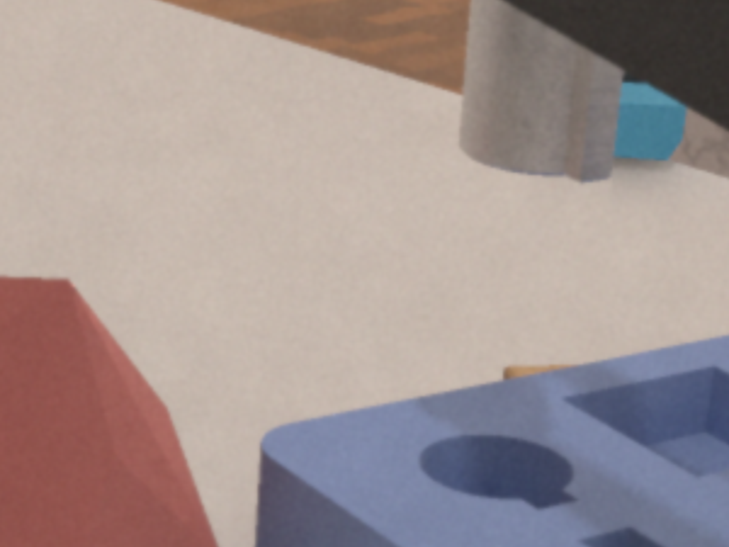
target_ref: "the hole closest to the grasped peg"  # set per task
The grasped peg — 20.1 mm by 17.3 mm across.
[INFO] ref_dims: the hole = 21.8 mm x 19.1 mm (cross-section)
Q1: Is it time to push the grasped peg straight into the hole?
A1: Yes. It's lined up and straight, so push it straight in.
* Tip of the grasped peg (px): (532, 153)
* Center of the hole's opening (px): (496, 466)
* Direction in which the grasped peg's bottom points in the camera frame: [-0.09, 0.91, 0.40]
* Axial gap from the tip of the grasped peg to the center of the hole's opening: 39.7 mm
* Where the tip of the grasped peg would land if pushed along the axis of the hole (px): (500, 466)
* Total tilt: 0°
